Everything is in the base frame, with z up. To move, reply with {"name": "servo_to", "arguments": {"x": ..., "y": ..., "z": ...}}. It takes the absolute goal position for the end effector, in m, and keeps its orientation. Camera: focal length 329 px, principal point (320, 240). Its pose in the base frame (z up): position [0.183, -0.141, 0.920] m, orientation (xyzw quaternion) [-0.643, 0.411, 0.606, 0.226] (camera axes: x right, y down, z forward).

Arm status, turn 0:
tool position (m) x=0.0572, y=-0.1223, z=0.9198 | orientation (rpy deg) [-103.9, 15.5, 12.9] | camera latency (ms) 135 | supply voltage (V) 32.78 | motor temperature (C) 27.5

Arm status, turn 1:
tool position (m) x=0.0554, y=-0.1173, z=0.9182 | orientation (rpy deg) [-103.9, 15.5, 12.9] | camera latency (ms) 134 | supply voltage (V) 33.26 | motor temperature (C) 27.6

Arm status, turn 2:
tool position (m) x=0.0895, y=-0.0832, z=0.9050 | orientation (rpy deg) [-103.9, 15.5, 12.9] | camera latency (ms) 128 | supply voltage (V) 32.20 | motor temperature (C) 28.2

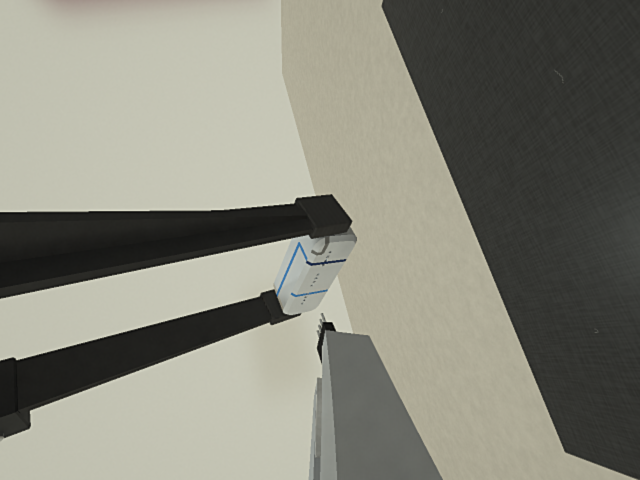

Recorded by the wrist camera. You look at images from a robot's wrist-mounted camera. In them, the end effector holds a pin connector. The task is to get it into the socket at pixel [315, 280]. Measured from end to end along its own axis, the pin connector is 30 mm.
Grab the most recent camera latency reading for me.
128 ms
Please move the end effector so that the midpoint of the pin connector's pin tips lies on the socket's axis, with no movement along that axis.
{"name": "servo_to", "arguments": {"x": 0.0878, "y": -0.0819, "z": 0.8992}}
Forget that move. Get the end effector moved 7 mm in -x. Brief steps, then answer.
Now at x=0.0895, y=-0.0832, z=0.9050
Move by x=-0.0070, y=0.0000, z=0.0000
x: 0.0895 - 0.0070 = 0.0825
y: -0.0832 + 0.0000 = -0.0832
z: 0.9050 + 0.0000 = 0.9050
So: {"name": "servo_to", "arguments": {"x": 0.0825, "y": -0.0832, "z": 0.9050}}
